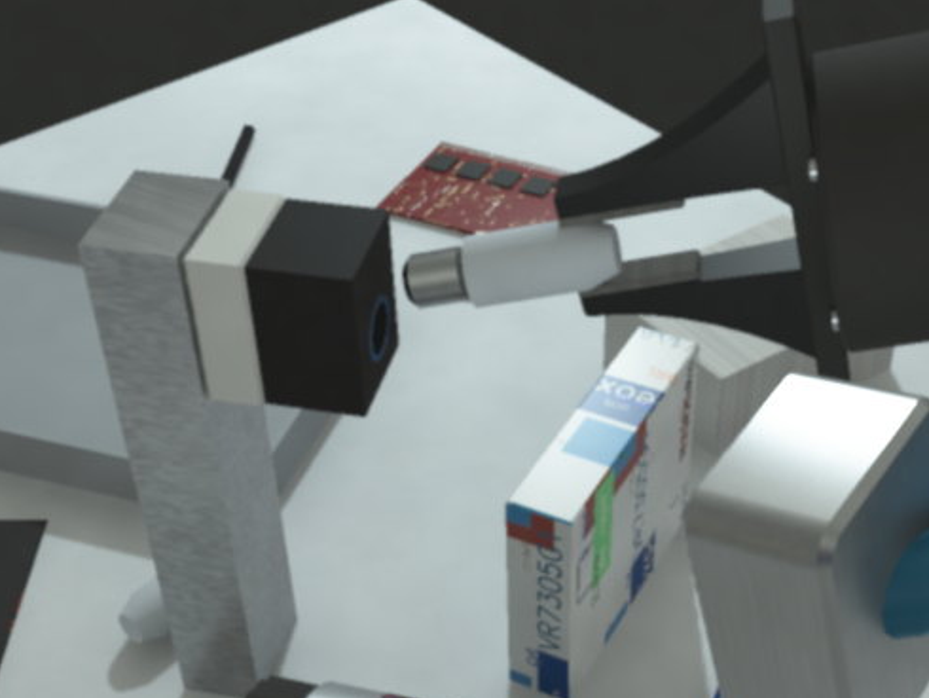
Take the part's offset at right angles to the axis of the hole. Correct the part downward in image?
Yes
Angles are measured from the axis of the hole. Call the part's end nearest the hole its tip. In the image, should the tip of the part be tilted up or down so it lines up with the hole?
up
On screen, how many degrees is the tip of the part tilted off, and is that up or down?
15°, down
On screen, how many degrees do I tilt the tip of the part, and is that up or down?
15°, up
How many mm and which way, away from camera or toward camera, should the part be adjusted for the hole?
11.2 mm away from the camera.
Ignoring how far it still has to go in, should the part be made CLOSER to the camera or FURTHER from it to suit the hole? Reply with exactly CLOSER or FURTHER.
FURTHER
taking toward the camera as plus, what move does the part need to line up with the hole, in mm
-11.2 mm
